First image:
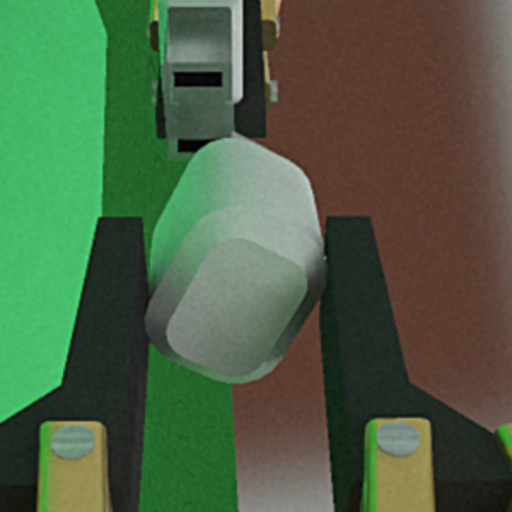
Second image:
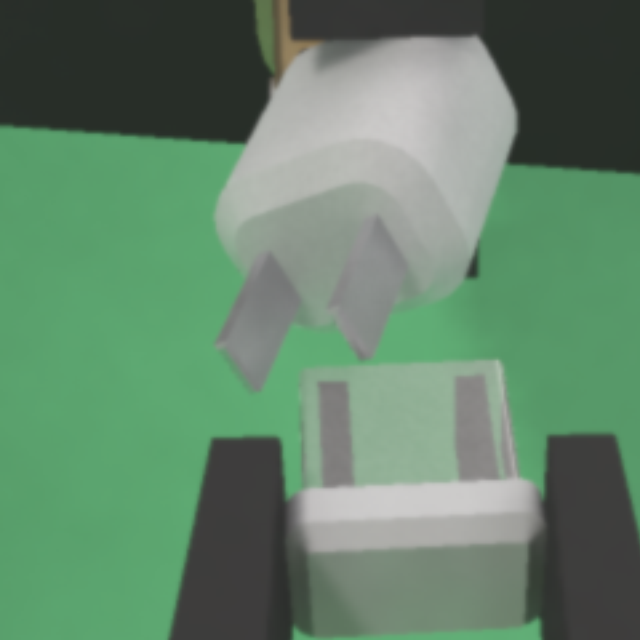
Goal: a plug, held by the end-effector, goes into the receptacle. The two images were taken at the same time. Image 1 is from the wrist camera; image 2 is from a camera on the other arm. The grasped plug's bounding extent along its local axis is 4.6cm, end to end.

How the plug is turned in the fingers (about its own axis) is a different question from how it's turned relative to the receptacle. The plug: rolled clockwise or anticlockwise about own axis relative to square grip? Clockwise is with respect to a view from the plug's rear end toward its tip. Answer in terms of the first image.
Clockwise
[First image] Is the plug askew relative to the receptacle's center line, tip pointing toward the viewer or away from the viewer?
Away
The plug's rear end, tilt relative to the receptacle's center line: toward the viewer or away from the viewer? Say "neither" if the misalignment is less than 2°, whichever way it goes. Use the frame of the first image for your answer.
Toward
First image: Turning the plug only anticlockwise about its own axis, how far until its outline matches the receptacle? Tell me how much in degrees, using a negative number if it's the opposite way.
28
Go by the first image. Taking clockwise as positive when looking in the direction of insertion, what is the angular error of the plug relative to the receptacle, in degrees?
28°
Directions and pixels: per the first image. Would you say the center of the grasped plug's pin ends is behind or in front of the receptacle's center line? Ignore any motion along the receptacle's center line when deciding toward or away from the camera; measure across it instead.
Behind
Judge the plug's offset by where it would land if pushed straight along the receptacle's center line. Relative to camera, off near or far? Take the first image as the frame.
Far
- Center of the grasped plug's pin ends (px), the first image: (229, 175)
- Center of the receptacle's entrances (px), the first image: (199, 113)
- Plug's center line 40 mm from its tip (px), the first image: (235, 288)
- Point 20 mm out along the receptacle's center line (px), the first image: (197, 194)
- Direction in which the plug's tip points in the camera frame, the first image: [-0.04, -0.51, 0.86]
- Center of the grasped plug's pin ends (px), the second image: (291, 354)
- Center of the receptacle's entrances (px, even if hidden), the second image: (402, 410)
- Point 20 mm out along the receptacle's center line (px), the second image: (390, 284)
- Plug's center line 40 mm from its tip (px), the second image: (391, 123)
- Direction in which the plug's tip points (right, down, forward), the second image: [-0.20, 0.73, -0.65]
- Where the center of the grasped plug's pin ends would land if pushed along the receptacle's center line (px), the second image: (292, 375)
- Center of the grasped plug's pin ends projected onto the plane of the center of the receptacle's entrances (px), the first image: (229, 163)
